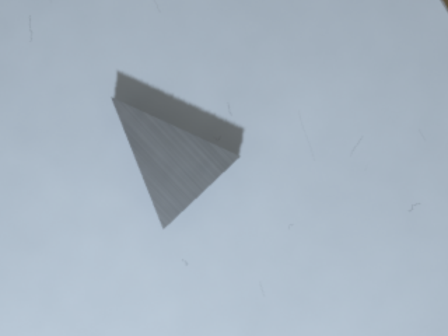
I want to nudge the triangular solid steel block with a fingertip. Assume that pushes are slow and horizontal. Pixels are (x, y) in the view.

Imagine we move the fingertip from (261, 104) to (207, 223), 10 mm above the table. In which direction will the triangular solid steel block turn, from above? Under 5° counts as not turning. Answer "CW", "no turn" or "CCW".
CW
